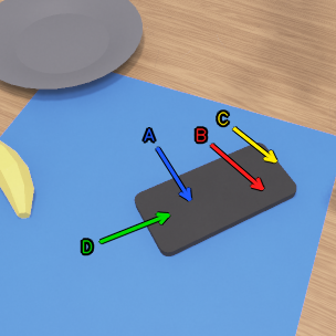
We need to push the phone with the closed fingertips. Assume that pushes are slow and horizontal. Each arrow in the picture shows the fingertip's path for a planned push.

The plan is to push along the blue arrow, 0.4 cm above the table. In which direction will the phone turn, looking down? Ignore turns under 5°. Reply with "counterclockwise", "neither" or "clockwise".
counterclockwise
